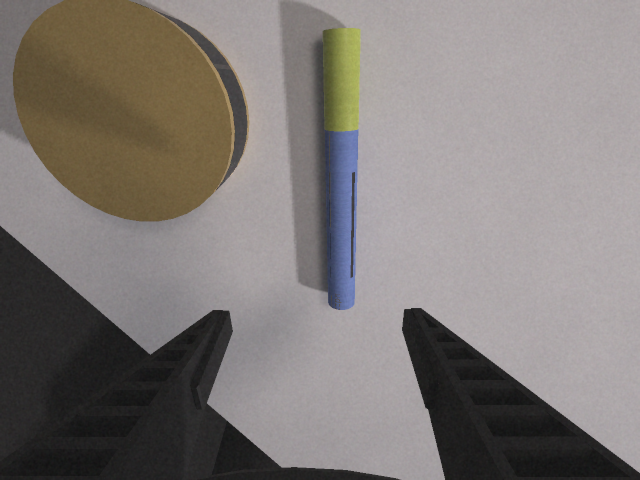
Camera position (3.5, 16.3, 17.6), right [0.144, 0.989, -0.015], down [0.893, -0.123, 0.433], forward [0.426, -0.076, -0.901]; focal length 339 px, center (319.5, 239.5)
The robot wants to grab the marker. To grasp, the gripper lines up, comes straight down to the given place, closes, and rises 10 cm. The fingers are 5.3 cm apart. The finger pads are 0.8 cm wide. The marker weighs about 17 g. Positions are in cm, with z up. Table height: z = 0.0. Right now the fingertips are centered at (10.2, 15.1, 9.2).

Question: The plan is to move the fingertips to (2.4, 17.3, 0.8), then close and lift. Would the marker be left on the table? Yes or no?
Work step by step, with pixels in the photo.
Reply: Open fingertips: (282, 46) and (405, 43)
Their height above the table: 0.8 cm
Way in: clear.
The fingers overlap it by 0.8 cm from their tips.
Width at the pads: 1.5 cm
Once gripped, the pads press on it about 5° from head-on.
Weight: about 17 g
Center of mass: (341, 189), 6.4 cm horizontally from the middle of where it's gripped
The pads can hold that.
Answer: No
